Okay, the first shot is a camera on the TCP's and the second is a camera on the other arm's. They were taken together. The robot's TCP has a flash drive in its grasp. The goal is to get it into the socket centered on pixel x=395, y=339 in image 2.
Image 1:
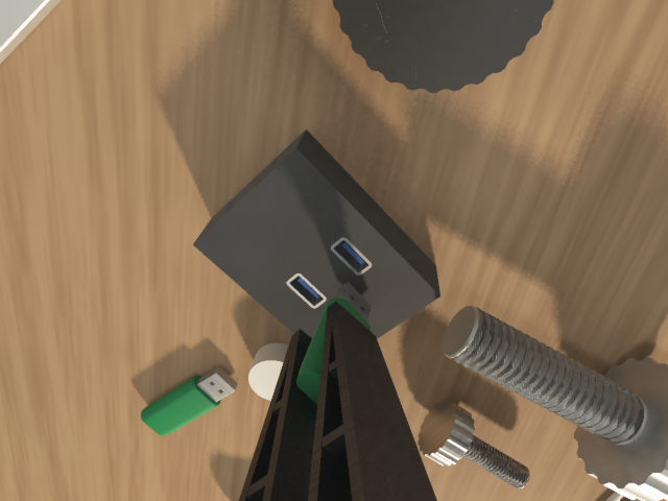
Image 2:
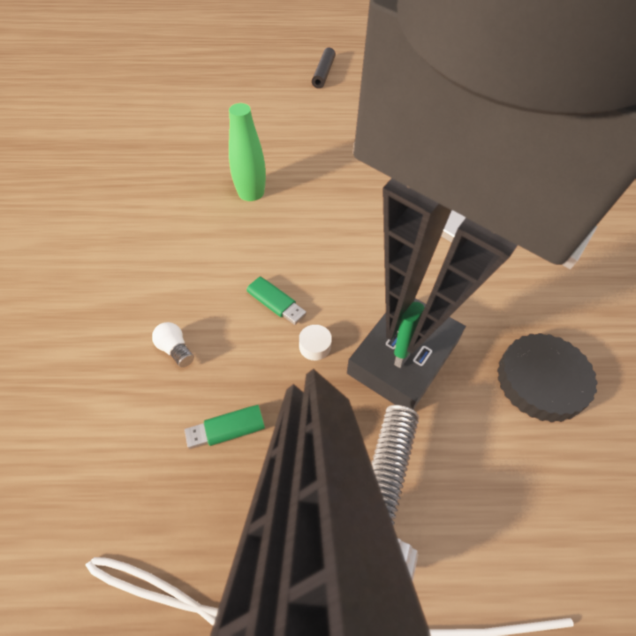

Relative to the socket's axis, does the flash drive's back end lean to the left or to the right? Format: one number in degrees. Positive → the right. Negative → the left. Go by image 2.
-2.7

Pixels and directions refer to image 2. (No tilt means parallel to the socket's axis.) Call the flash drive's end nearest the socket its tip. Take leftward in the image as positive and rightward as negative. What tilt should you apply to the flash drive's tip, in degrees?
2.7°

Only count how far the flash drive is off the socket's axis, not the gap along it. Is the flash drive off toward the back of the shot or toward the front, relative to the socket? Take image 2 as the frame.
Toward the front

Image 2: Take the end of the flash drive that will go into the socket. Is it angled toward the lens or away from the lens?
Toward the lens

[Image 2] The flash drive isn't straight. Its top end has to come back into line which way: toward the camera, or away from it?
toward

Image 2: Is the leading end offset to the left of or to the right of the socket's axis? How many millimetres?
8.1 mm right

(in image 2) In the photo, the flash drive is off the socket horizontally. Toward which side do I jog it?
The left side

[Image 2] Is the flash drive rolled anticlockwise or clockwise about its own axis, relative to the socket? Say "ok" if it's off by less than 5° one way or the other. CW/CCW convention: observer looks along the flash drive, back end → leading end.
ok

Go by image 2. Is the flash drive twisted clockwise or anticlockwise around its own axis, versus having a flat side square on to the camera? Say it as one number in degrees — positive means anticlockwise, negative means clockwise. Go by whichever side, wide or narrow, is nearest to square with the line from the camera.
-19.4
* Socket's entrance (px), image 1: [306, 291]
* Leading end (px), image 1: [355, 297]
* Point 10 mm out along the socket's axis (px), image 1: [302, 308]
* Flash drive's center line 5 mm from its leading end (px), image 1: [352, 305]
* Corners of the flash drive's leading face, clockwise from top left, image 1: [338, 287], [348, 281], [372, 306], [362, 312]
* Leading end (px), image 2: [402, 360]
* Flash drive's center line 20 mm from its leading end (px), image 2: [406, 340]
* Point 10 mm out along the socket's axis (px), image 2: [397, 331]
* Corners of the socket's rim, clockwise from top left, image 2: [396, 331], [402, 334], [393, 347], [387, 344]
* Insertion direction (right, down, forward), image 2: [-0.01, 0.55, 0.83]
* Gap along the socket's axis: 1.7 mm
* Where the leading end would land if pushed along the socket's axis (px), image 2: [401, 361]
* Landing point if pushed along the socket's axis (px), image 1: [355, 294]
